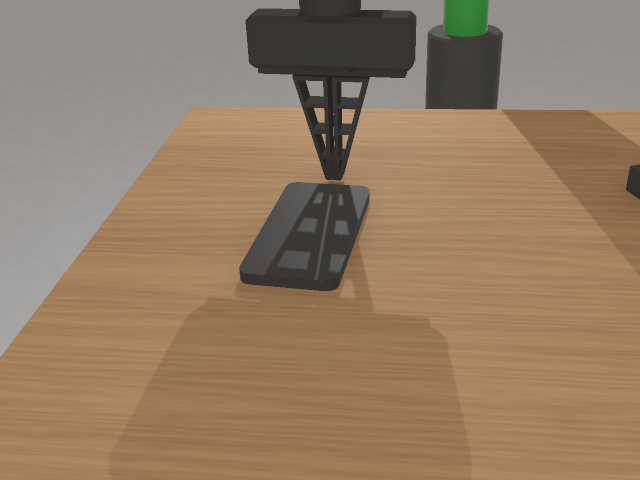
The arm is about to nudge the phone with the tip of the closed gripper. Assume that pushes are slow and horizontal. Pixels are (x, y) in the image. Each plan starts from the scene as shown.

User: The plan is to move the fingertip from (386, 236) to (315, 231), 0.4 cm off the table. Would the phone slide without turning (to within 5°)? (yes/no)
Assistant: yes

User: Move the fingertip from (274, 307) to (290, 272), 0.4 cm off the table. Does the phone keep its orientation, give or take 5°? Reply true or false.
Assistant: true
